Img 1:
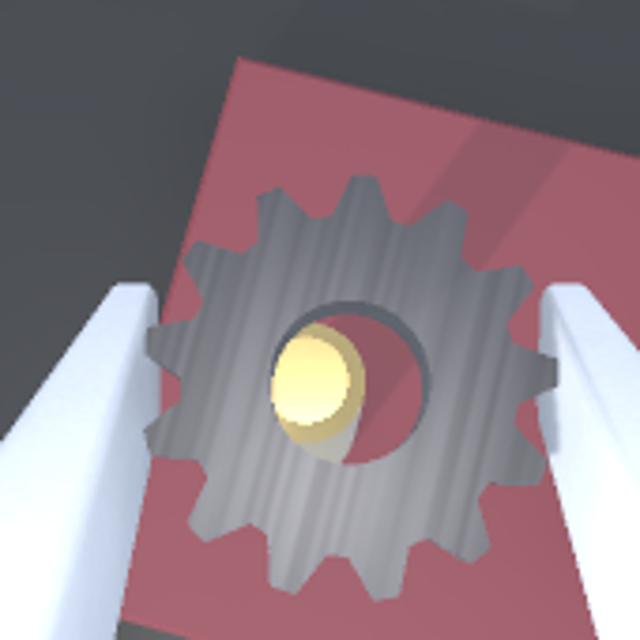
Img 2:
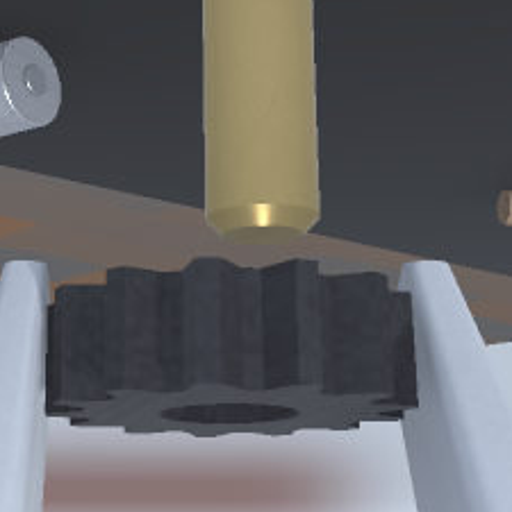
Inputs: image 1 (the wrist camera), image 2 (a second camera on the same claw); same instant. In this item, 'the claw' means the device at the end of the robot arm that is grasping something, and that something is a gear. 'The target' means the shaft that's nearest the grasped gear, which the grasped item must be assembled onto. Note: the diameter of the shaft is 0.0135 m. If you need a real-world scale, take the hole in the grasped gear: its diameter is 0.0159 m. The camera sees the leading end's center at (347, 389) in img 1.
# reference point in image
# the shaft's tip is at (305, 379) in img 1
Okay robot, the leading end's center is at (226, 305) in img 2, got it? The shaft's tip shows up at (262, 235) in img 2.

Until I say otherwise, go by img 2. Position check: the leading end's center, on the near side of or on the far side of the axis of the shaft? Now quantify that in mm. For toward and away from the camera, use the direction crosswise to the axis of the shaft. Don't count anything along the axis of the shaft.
Near side, 2 mm

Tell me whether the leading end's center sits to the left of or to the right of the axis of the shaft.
Left

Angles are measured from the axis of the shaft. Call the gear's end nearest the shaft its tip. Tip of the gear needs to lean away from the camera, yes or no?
No

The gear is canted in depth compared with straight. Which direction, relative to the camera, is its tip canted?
Away from the camera
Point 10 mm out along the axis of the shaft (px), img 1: (304, 368)
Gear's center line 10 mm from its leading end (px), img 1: (349, 383)
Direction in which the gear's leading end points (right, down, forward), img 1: [0.00, 0.24, 0.97]
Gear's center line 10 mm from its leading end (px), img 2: (228, 392)
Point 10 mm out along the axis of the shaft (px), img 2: (264, 318)
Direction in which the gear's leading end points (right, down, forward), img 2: [0.00, -0.96, 0.27]
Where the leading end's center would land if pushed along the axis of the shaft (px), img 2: (225, 231)
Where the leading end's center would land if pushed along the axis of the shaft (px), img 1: (346, 398)
